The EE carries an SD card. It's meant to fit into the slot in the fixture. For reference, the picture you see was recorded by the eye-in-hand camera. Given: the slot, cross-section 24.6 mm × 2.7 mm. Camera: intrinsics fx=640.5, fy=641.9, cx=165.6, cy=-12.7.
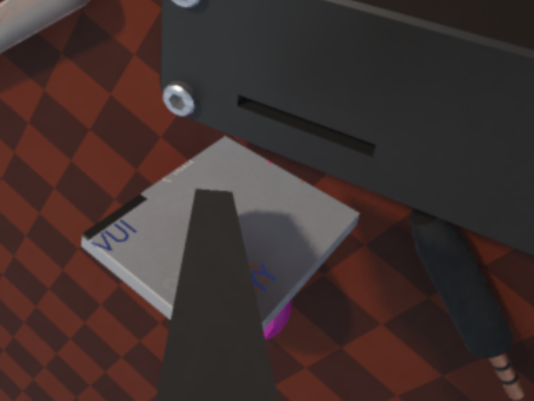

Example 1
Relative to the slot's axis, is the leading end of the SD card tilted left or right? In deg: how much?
13° right

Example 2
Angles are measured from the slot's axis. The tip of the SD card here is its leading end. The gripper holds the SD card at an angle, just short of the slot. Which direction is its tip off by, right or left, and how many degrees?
Right, 13 degrees

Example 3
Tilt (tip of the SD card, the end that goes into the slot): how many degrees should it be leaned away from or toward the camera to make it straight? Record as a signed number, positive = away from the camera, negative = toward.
-5°

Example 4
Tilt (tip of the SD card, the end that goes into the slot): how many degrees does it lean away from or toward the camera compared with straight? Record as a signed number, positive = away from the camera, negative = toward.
5°

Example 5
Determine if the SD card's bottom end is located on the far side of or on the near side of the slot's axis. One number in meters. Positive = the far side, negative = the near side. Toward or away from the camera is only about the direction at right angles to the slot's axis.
-0.0009

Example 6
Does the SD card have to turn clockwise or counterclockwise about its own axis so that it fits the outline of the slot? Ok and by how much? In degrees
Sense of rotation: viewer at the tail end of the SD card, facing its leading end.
0°

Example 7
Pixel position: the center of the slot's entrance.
(302, 124)

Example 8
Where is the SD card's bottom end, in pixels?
(287, 176)

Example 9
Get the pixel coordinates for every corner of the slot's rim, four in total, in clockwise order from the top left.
(238, 94), (375, 144), (372, 157), (236, 106)

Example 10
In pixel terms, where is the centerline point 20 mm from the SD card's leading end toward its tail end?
(209, 243)

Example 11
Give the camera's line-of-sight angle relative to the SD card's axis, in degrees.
43

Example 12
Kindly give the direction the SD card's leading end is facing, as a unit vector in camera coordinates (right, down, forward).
[0.65, -0.23, 0.72]

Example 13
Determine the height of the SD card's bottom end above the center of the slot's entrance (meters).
0.0133

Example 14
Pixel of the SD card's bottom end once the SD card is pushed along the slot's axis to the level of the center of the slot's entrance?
(314, 127)
